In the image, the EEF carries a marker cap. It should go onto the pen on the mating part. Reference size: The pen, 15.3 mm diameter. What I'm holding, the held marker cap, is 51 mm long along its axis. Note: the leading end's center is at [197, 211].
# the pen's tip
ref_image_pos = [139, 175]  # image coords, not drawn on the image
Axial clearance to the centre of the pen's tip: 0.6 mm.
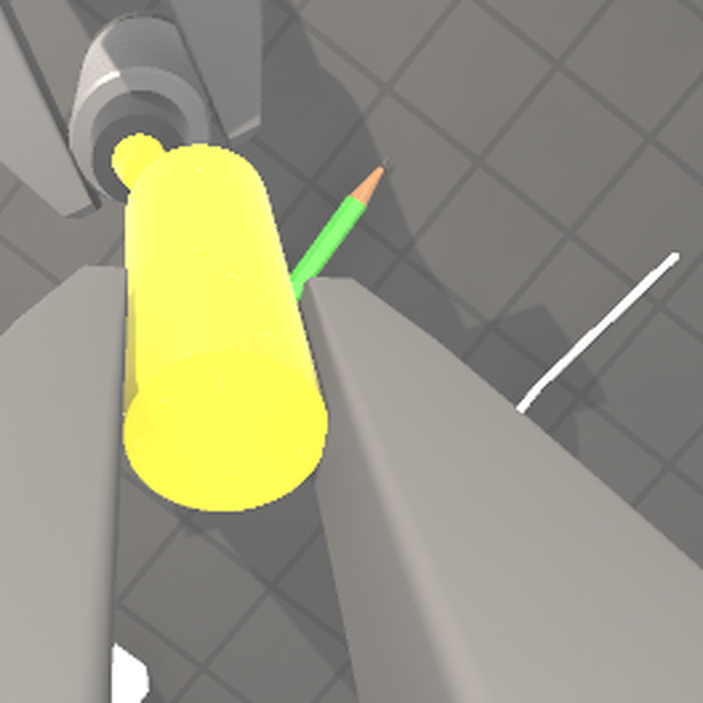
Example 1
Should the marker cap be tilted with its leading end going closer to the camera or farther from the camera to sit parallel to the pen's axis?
Farther
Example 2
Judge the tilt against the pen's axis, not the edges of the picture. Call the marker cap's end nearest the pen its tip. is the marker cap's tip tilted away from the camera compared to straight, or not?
no
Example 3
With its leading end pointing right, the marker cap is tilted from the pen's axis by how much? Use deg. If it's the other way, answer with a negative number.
-0.6
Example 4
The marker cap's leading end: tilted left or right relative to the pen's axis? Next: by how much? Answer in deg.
Left, 0.6°
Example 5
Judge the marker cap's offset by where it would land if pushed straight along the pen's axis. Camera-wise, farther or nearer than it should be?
Farther
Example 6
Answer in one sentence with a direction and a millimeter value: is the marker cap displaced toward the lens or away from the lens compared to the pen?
It is displaced 6 mm away from the lens.
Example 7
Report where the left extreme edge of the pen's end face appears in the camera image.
[122, 176]
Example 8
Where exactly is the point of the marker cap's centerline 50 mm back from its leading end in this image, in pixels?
[224, 430]
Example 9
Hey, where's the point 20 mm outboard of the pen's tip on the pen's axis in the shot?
[137, 235]
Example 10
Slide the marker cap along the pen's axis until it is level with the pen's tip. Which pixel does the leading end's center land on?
[196, 209]
